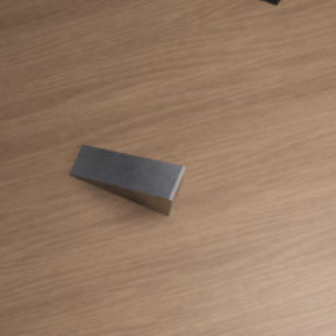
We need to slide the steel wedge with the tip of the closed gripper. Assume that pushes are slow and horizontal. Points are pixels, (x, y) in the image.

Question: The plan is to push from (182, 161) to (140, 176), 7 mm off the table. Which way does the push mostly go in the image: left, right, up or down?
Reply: left

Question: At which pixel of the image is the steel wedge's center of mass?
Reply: (139, 180)

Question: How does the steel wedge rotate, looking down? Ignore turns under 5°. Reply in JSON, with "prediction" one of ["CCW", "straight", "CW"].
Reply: {"prediction": "straight"}
